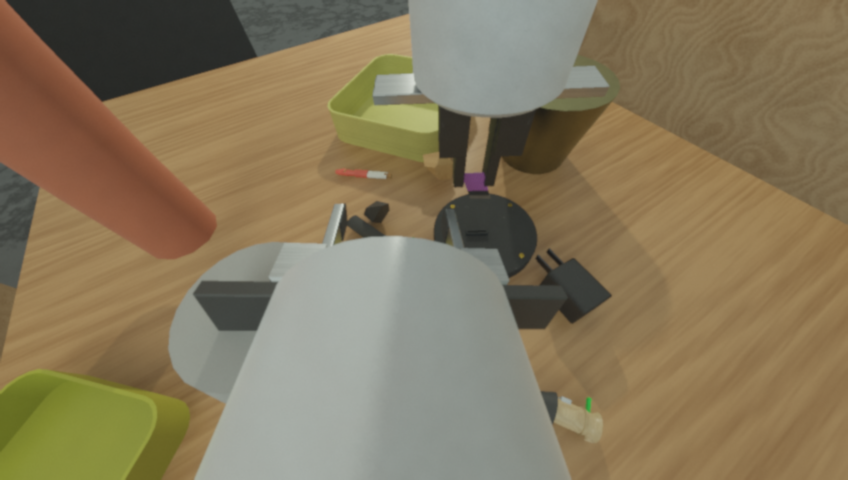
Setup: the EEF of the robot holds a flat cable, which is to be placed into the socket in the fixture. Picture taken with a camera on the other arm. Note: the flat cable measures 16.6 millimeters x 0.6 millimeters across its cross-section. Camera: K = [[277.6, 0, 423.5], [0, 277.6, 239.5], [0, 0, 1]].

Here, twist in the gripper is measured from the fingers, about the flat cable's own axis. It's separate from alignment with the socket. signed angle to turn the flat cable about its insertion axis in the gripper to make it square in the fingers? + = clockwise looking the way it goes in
-16°
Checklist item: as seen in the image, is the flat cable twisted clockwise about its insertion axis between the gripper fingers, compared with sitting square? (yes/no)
Yes
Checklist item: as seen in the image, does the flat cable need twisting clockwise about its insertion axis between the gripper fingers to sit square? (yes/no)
No
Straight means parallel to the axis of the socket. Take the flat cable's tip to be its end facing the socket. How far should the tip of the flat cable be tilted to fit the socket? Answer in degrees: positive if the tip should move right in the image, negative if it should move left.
-17°
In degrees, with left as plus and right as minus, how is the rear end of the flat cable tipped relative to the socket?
+17°
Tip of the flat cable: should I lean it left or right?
Left.
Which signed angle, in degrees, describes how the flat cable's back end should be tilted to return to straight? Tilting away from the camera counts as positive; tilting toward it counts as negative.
+7°
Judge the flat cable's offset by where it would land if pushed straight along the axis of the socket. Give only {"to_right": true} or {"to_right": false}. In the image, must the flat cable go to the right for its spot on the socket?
{"to_right": true}
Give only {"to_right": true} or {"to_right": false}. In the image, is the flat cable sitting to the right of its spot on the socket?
{"to_right": false}
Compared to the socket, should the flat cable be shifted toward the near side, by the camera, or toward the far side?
Toward the far side, 2.9 mm.
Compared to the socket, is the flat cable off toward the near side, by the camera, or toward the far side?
Toward the near side, 2.9 mm.
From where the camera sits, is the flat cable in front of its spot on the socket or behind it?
in front
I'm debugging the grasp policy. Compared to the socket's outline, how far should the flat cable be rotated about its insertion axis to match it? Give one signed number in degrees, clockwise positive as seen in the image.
-16°
